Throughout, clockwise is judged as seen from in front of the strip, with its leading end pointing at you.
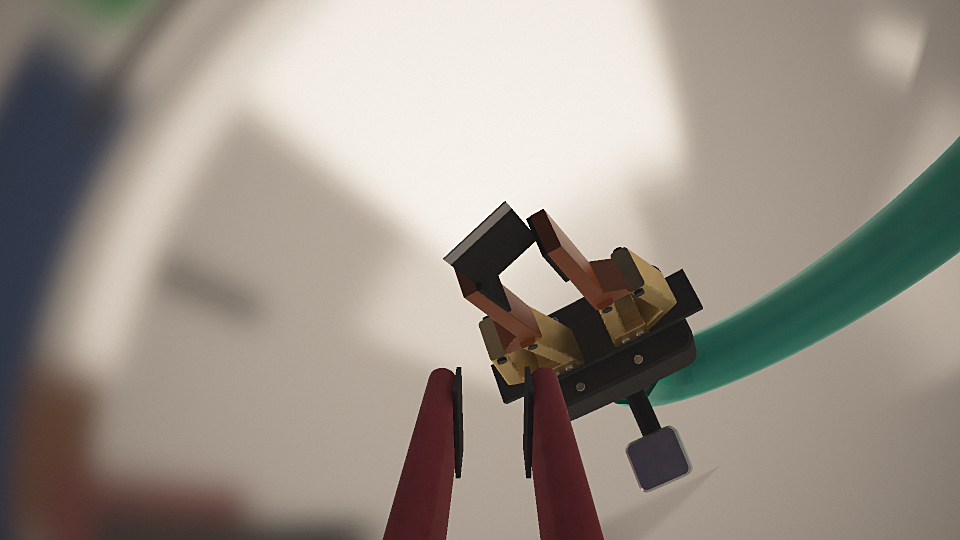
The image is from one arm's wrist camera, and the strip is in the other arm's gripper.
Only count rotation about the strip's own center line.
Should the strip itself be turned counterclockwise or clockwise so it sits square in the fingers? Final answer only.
Clockwise
